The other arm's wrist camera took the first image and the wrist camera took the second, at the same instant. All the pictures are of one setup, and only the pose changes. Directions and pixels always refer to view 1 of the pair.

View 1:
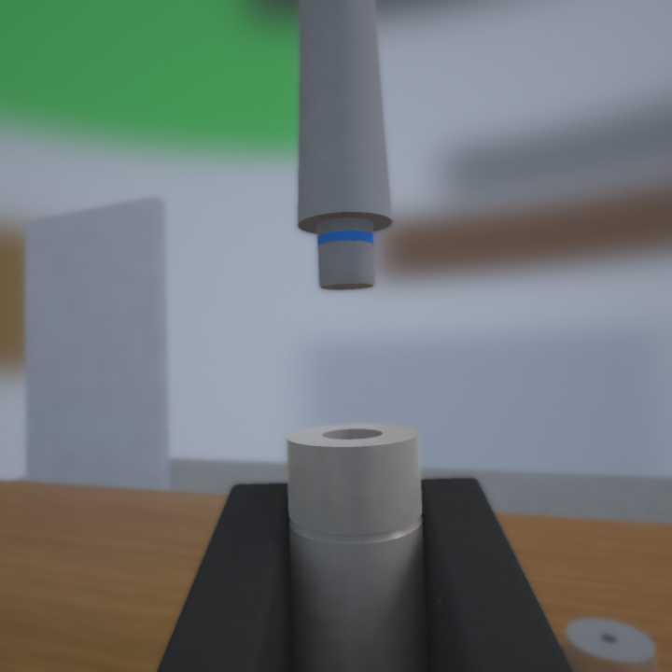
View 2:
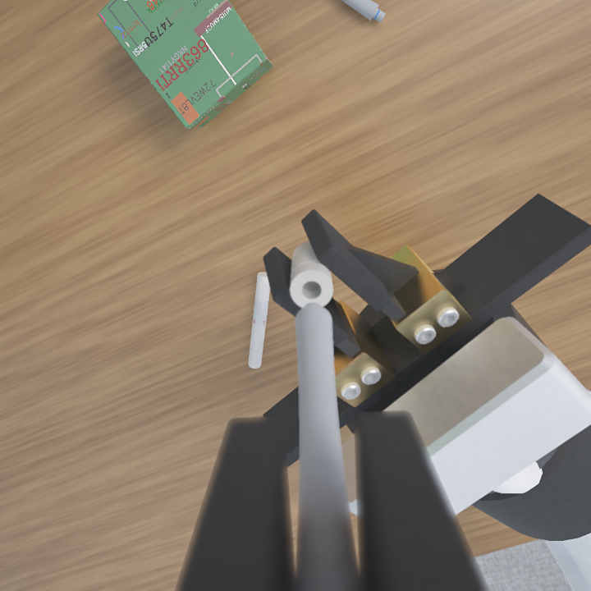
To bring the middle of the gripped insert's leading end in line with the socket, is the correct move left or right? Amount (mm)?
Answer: 0 mm
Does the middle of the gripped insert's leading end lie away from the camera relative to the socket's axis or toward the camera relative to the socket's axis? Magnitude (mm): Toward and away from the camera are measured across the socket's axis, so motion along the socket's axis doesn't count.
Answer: 0 mm
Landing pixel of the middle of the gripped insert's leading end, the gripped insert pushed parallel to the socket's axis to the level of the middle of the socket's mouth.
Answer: [352, 433]
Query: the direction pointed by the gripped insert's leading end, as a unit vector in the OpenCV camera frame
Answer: [0.03, 1.00, -0.03]
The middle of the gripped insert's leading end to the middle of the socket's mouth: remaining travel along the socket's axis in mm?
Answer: 12 mm

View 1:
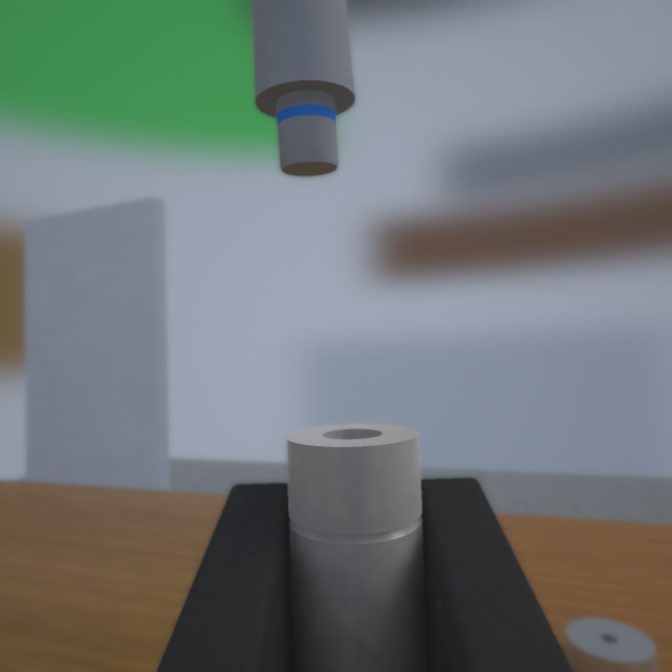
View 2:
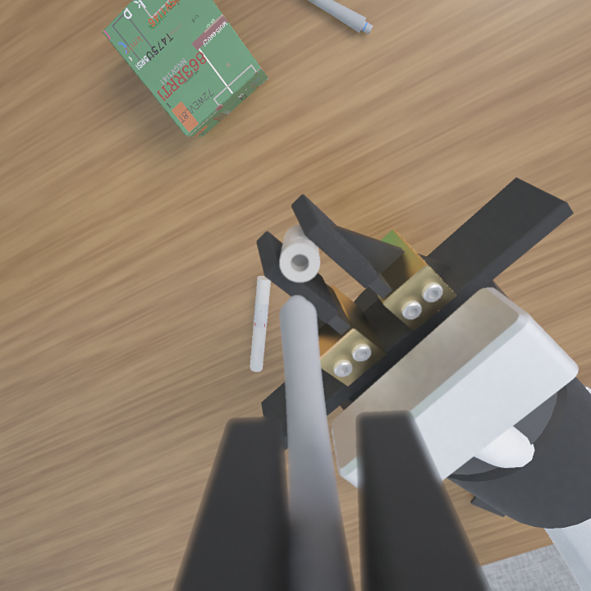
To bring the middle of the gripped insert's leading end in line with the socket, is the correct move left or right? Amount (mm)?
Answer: 3 mm right
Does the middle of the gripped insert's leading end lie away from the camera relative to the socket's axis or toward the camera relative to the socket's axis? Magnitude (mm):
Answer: 2 mm toward
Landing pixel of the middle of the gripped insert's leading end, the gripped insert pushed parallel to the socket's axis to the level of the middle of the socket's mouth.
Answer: [318, 438]
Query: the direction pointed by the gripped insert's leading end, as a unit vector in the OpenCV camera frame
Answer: [0.06, 1.00, 0.07]
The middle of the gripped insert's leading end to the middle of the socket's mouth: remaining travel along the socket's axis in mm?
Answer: 21 mm
